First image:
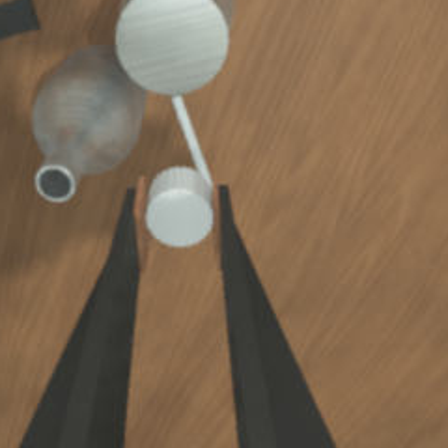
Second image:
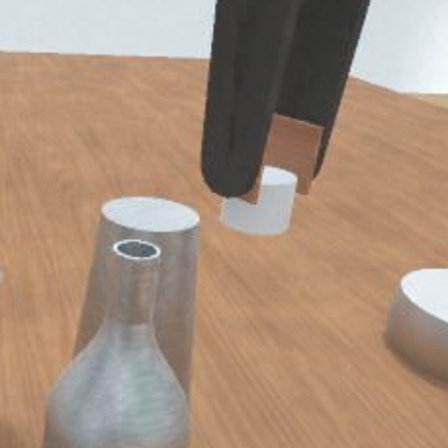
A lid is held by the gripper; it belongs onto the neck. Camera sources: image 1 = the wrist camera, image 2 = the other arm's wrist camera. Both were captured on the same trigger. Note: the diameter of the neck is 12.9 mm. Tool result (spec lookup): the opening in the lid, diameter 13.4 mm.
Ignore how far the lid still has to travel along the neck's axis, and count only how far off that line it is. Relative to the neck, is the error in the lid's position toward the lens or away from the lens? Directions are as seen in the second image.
Away from the lens
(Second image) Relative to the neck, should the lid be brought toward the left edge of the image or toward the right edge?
It should be brought toward the left edge.
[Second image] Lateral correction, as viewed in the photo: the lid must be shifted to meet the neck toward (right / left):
Left
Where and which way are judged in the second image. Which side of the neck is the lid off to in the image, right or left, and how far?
Right, 30 mm
